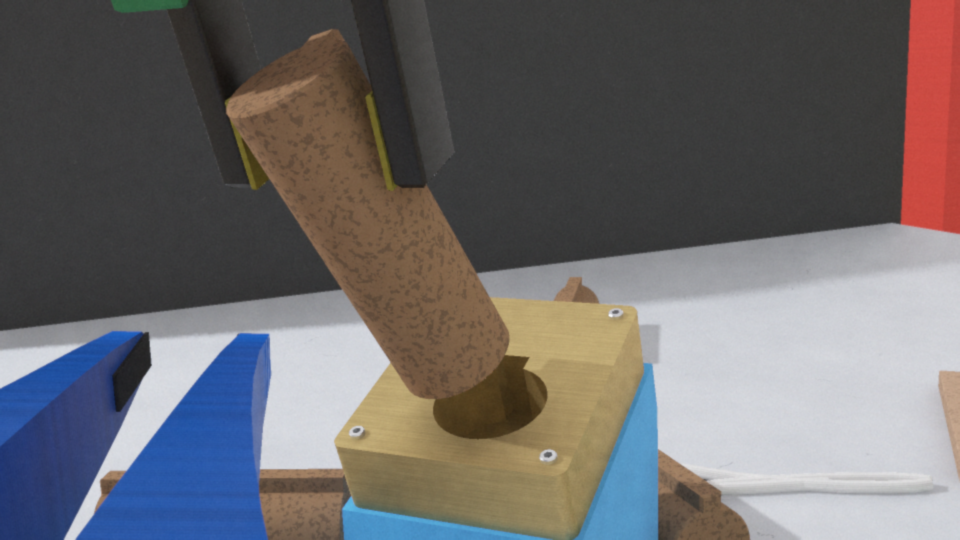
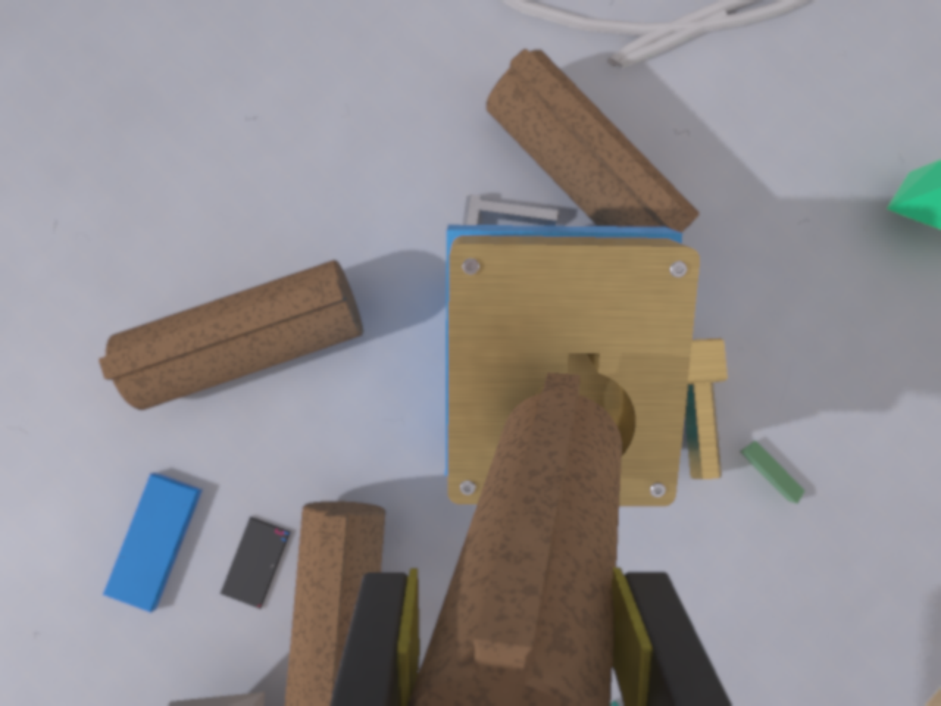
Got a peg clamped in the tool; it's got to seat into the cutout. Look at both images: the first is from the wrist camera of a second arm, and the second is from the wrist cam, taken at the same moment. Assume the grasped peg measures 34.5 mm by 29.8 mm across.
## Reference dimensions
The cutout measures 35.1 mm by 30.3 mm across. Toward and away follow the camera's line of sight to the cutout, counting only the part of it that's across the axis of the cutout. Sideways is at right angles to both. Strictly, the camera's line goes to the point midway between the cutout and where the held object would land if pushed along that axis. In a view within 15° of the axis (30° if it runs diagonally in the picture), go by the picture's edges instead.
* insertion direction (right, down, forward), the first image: [0.18, 0.85, 0.49]

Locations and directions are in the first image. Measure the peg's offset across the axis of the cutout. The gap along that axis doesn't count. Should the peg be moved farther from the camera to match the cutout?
No

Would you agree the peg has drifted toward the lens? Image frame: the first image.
No
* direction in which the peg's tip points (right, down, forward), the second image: [0.21, -0.40, 0.89]
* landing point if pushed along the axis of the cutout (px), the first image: (466, 398)

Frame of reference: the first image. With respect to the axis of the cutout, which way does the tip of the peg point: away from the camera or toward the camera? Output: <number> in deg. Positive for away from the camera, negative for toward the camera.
1.5

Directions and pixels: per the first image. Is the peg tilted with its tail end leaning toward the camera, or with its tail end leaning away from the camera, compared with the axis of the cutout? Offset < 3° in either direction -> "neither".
neither

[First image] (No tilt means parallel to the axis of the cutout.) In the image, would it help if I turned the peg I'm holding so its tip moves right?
No

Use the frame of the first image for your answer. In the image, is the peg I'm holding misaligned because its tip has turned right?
Yes
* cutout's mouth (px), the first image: (489, 400)

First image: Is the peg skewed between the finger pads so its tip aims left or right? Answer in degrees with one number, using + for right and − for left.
12.5
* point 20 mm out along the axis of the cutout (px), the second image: (592, 454)
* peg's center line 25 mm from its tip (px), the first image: (413, 286)
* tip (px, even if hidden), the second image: (561, 442)
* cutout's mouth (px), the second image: (579, 424)
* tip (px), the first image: (457, 358)
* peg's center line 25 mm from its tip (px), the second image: (550, 501)
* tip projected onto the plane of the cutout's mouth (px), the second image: (555, 424)

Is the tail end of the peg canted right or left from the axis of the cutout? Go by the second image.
left
